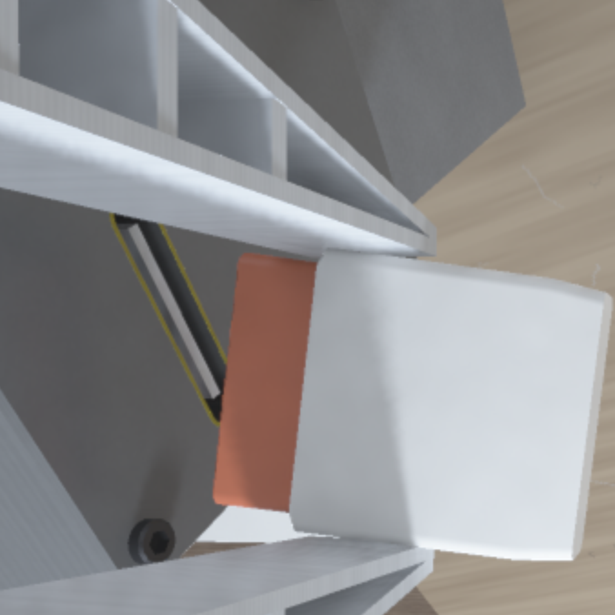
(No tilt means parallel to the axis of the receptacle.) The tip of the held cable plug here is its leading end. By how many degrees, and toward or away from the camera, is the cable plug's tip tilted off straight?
12 degrees, toward the camera.

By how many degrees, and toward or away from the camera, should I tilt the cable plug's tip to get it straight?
12 degrees, away from the camera.

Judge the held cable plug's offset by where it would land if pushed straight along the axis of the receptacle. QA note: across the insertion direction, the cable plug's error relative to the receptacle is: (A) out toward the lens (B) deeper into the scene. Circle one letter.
A

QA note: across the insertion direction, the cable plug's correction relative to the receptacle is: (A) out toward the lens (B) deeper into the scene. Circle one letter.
B

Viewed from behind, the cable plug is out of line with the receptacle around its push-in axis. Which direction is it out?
Clockwise

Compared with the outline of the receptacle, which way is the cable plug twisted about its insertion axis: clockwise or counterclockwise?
It's twisted clockwise.

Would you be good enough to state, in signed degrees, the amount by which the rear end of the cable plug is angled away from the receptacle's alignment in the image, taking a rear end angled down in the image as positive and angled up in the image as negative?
+7°

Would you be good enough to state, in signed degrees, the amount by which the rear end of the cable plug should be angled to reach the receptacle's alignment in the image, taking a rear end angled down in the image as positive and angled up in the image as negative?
-7°

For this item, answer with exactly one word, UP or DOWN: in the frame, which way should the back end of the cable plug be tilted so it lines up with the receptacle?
UP

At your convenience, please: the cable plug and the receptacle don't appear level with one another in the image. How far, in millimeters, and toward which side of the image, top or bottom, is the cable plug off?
Toward the bottom, 7.2 mm

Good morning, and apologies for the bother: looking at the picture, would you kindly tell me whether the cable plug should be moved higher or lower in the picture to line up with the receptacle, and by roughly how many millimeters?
Higher, by 7.2 mm
